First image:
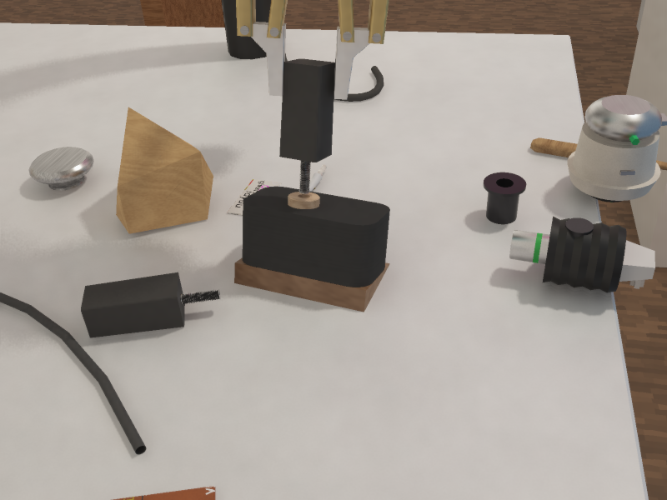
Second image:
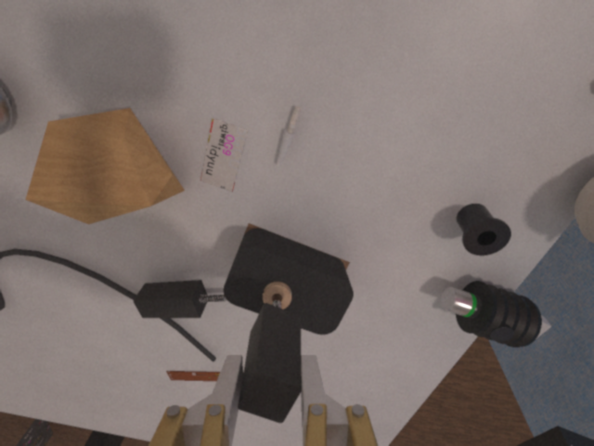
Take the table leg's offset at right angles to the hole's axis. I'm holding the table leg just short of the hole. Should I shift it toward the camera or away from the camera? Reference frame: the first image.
I should shift it away from the camera.
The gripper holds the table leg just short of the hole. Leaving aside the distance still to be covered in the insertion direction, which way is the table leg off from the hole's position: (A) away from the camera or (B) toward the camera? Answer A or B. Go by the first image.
B
